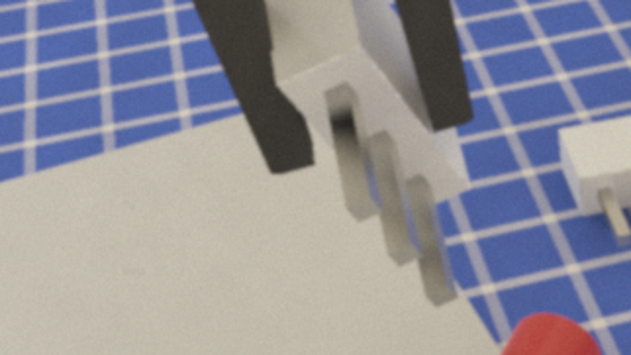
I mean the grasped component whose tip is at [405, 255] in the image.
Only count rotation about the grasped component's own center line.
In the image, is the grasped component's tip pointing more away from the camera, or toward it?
Toward

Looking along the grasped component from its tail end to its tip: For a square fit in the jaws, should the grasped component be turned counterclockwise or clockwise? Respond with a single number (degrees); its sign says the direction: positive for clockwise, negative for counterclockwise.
-14.0
